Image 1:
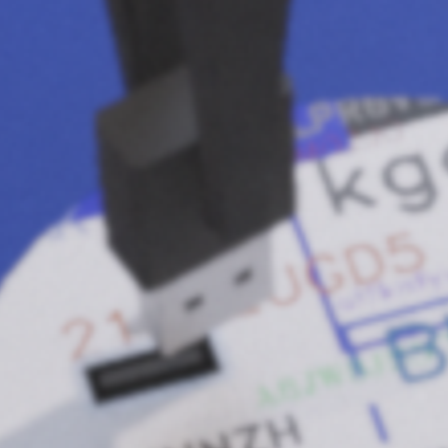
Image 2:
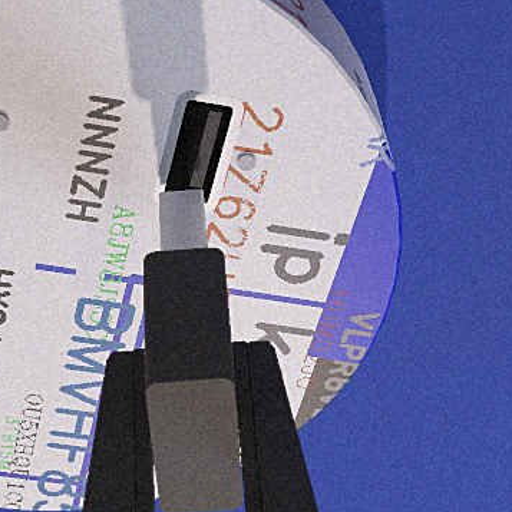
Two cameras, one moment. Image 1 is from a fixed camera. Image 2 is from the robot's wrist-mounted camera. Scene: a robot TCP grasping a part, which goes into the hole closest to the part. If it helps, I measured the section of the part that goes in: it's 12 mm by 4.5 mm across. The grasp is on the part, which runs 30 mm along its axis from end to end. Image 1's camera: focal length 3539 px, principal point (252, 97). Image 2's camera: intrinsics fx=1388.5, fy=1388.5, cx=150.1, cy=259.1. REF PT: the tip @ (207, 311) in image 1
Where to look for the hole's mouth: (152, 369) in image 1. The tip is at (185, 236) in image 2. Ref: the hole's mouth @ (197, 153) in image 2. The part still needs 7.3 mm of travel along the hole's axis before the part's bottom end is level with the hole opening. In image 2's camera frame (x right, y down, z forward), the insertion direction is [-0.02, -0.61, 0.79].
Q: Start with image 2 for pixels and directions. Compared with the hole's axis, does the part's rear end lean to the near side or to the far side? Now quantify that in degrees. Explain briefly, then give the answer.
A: Tip at (185, 236)
20 mm back along its center line: (191, 369)
If it were straight, that would be at (192, 366)
The difference has a component of 3.3 px to the far side
At about 8.11 px/mm, that's 3.3 / 8.11 = 0.4 mm
Its rear end leans asin(0.4 / 20) = 1° that way, so its tip points to the near side
Answer: 1° to the far side
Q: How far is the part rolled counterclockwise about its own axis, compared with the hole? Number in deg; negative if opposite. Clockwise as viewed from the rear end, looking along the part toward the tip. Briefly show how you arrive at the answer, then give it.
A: Across its tip, its midline runs from (163, 237) to (206, 234)
Matched to the hole, that would run from (163, 233) to (206, 239)
So it's rolled about 17° counterclockwise
Answer: 17
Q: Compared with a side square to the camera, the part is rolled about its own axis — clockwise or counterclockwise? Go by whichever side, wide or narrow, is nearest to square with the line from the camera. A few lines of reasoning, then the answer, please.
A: Across its tip, its midline runs from (163, 237) to (206, 234)
Square to the camera, that would run from (163, 237) to (206, 235)
So it's rolled about 2° counterclockwise
Answer: counterclockwise
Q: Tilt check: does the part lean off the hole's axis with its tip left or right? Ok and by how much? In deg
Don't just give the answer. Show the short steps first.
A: Tip at (185, 236)
20 mm back along its center line: (191, 369)
If it were straight, that would be at (192, 366)
The difference has a component of 1.0 px left
At about 10.91 px/mm, that's 1.0 / 10.91 = 0.1 mm
Its rear end leans asin(0.1 / 20) = 0° that way
Answer: 0°
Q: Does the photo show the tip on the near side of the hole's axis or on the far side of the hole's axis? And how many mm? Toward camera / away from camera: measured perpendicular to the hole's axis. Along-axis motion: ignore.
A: 5.3 mm to the far side
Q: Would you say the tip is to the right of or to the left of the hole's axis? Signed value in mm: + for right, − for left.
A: -1.9
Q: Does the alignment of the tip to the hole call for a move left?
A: no
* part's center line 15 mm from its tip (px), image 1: (200, 209)
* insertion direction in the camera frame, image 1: [0.05, 0.64, 0.77]
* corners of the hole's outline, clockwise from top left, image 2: (187, 99), (234, 106), (207, 204), (162, 197)
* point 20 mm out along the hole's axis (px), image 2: (206, 270)
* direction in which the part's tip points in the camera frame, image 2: [-0.01, -0.63, 0.78]
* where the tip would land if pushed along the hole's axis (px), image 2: (182, 195)
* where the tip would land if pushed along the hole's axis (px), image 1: (212, 357)
